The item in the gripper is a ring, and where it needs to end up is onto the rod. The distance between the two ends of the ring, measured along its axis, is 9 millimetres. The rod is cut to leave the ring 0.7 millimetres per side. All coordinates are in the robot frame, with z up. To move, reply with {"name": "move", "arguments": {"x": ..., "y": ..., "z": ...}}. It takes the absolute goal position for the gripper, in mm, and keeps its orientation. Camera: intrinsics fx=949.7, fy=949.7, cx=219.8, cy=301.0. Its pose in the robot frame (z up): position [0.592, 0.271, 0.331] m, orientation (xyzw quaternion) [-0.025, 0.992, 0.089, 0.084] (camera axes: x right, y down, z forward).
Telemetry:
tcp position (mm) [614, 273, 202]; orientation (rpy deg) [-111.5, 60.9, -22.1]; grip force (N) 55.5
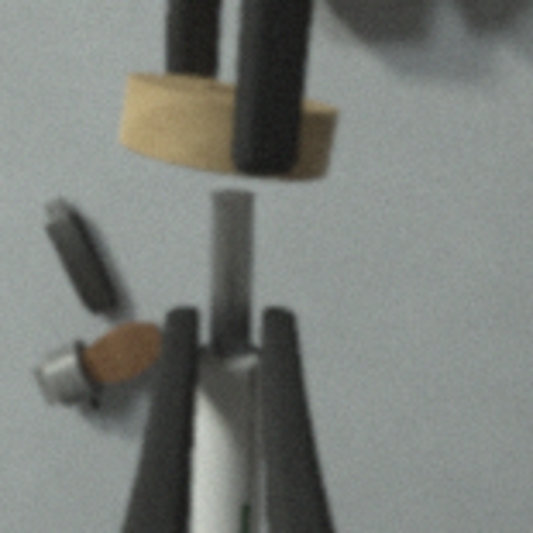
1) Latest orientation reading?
[-111.5, 60.9, -22.1]
